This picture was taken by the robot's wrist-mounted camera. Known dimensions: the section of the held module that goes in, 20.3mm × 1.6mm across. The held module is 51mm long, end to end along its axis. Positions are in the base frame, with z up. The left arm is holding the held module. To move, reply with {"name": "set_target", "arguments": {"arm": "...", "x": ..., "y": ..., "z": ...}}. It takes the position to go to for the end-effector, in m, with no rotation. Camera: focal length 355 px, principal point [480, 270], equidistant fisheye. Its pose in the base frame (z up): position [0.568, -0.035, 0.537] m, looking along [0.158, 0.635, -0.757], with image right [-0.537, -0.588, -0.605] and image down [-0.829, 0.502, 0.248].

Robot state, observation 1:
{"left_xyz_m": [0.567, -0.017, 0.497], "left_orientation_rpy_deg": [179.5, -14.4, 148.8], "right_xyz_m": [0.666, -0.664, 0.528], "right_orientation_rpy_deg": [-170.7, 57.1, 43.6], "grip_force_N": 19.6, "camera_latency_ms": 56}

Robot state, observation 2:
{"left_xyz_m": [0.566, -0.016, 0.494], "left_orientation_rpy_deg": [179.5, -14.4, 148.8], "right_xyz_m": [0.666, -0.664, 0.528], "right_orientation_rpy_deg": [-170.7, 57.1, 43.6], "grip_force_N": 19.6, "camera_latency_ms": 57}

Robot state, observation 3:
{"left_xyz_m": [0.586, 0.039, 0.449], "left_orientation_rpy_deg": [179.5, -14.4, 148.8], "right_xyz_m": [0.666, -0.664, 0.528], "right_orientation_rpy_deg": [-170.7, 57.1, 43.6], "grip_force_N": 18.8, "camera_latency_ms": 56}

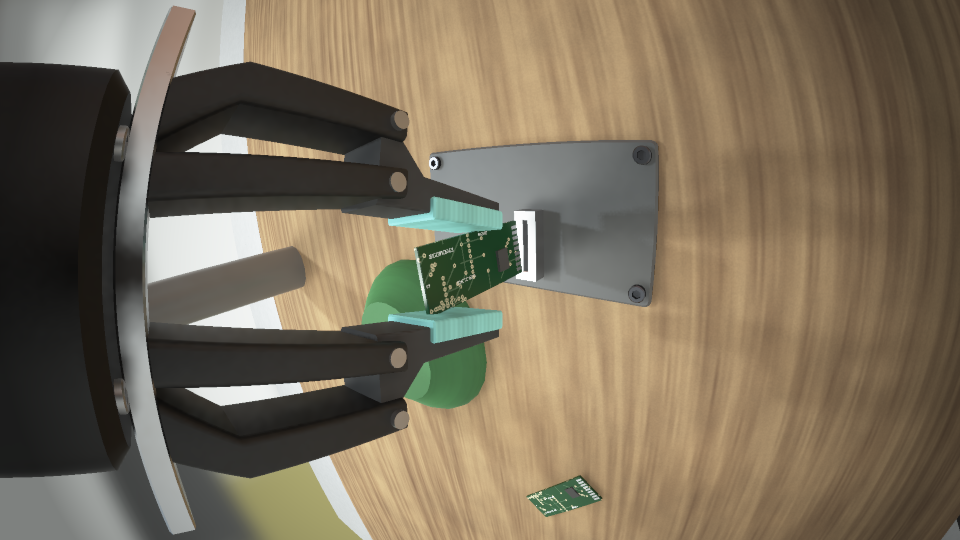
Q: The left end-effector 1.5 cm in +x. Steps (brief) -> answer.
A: Now at [0.586, 0.039, 0.449]
Move by [0.015, 0.000, 0.000]
x: 0.586 + 0.015 = 0.601
y: 0.039 + 0.000 = 0.039
z: 0.449 + 0.000 = 0.449
Final answer: {"name": "set_target", "arguments": {"arm": "left", "x": 0.601, "y": 0.039, "z": 0.449}}
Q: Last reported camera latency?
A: 56 ms
